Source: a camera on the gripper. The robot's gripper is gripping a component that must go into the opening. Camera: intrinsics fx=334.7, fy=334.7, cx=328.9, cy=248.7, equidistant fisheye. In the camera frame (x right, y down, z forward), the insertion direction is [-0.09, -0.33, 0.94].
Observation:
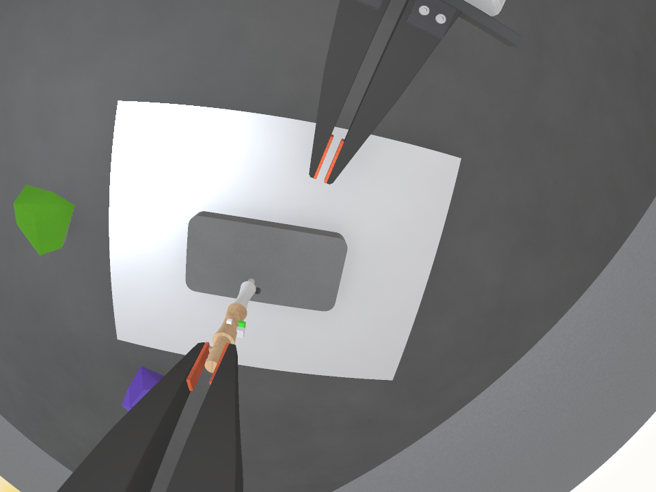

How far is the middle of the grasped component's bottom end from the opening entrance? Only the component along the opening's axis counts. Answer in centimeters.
0.27 cm

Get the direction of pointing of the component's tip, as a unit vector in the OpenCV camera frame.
[-0.01, -0.33, 0.95]

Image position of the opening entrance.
x=257, y=290

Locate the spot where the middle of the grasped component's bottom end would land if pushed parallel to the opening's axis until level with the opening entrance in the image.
x=252, y=279

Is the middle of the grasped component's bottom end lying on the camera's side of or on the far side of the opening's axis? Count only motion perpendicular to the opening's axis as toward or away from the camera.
Camera's side

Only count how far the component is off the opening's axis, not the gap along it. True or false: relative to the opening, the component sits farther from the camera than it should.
False

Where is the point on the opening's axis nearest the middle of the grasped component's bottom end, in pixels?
x=256, y=292

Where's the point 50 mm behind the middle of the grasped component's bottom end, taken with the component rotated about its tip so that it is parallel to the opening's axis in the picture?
x=237, y=328

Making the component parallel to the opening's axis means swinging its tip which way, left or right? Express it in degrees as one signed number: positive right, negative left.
-4

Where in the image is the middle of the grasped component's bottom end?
x=251, y=281

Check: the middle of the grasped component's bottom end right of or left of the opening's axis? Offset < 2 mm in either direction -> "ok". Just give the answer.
Left

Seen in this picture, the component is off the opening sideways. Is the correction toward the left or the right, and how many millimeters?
Toward the right, 4.6 mm
